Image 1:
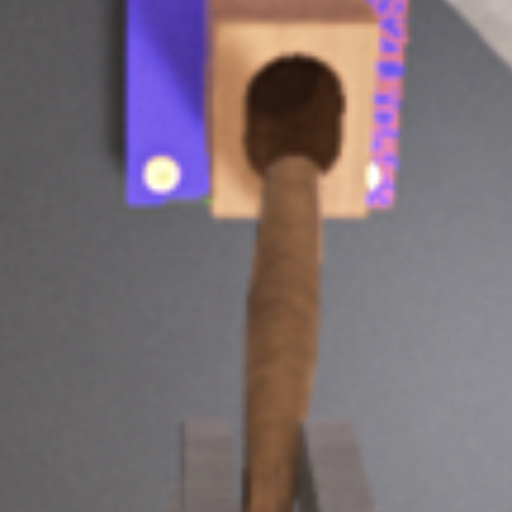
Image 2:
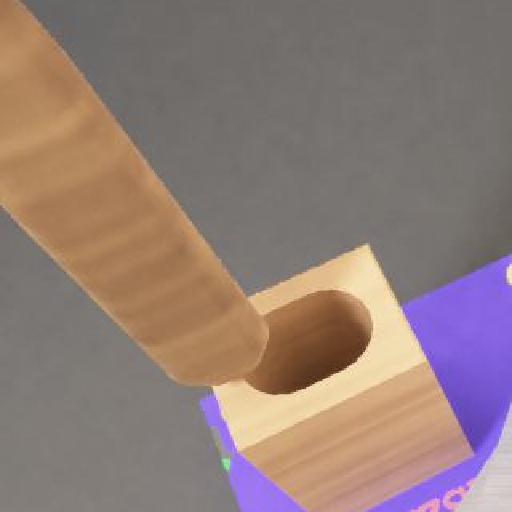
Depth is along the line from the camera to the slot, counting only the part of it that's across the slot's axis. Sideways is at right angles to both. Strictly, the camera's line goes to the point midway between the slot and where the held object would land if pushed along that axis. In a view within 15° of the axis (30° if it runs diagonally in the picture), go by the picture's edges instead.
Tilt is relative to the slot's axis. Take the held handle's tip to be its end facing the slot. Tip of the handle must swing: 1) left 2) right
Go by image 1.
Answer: 1
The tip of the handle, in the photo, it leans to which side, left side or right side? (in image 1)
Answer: right
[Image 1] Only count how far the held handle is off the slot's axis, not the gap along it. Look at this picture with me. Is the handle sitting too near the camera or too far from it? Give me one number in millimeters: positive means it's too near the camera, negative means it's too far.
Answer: -9.1 mm
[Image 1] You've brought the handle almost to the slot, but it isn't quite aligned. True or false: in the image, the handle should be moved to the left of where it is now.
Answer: False
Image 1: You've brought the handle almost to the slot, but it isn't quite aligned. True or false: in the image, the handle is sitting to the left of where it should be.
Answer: True
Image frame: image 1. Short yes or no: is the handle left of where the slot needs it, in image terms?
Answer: Yes
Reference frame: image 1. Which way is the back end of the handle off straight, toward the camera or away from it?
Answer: Toward the camera, by 1.7°.
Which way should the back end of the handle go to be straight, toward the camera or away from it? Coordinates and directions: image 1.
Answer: Away from the camera, by 1.7°.
